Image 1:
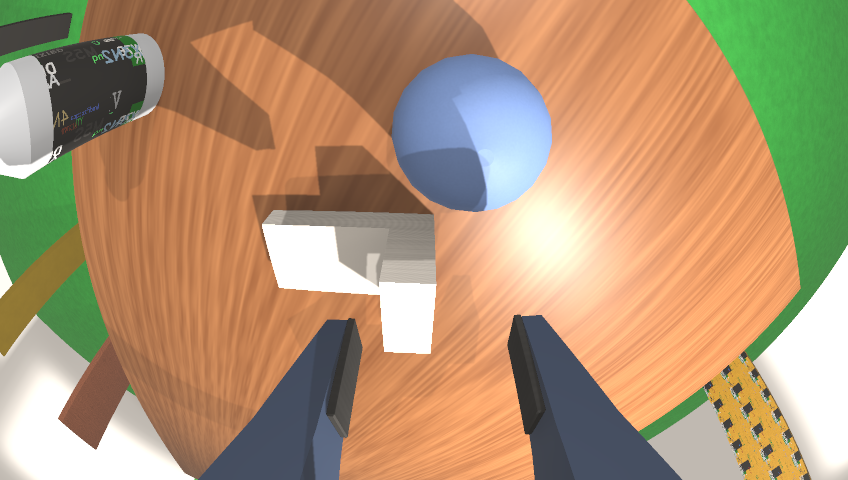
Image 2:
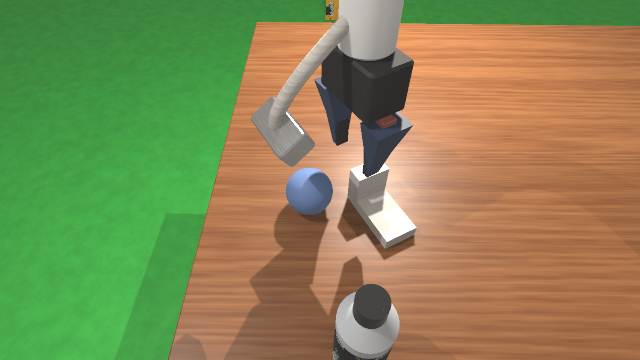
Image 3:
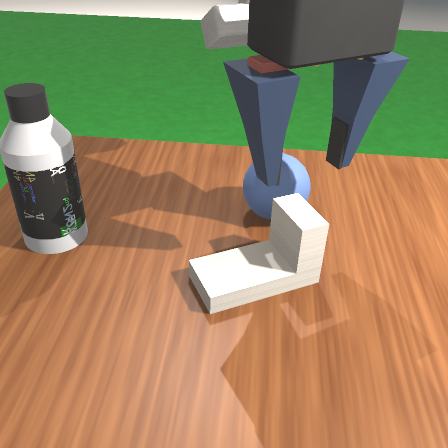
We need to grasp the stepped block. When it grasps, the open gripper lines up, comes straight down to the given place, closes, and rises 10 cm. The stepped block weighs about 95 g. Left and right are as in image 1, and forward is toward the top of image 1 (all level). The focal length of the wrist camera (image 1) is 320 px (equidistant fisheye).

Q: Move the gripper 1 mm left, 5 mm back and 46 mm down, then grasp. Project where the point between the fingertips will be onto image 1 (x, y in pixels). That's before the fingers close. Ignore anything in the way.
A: [430, 265]

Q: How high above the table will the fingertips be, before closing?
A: 32 mm

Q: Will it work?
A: Yes

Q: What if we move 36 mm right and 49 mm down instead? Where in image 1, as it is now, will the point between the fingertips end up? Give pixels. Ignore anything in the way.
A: [509, 251]

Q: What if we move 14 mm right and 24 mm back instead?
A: [467, 370]

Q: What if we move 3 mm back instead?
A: [434, 338]

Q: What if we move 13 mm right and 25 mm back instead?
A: [464, 371]

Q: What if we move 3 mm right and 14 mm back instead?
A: [442, 356]

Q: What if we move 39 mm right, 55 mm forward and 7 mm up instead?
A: [596, 202]

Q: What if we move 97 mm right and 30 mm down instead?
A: [633, 274]

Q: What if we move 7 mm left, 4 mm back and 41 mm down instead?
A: [417, 267]
